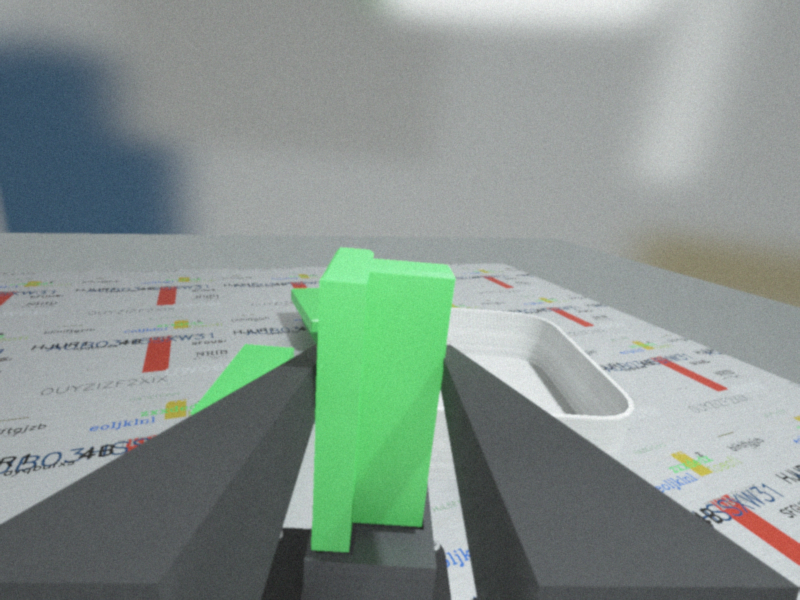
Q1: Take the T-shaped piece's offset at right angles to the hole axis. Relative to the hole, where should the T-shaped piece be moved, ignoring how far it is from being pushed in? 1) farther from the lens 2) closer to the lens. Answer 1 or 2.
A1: 1
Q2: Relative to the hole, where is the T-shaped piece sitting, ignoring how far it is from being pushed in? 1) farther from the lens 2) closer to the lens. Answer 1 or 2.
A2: 2
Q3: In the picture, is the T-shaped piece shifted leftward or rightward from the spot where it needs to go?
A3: It's shifted leftward.
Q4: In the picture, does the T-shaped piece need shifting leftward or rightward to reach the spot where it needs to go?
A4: It needs shifting rightward.
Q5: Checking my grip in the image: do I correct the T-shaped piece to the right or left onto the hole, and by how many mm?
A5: Right, 1.2 mm
